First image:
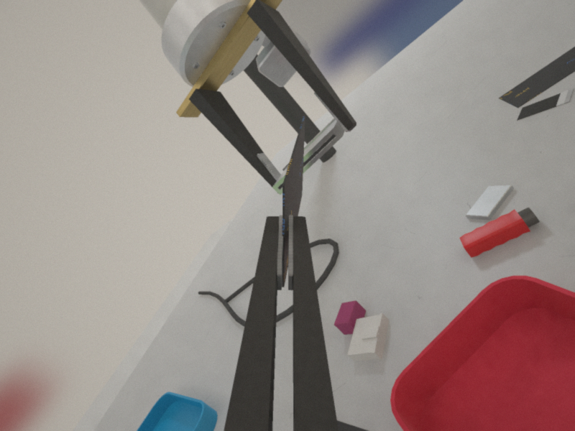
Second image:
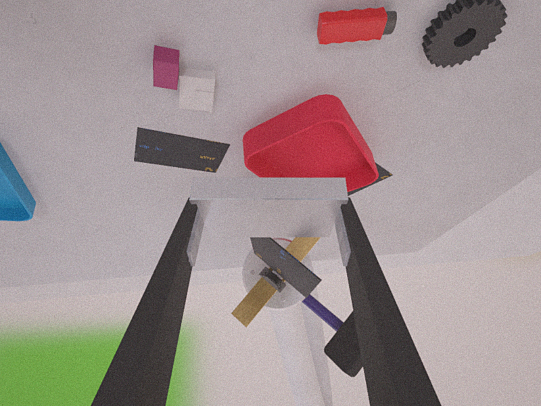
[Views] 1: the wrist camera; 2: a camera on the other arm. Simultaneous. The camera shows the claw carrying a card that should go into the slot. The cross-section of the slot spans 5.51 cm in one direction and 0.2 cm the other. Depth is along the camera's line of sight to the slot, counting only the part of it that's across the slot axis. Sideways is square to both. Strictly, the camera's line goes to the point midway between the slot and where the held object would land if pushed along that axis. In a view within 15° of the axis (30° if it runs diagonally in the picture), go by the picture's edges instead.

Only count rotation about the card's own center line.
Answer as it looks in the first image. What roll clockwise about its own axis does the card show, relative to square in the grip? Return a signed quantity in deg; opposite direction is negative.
0.4
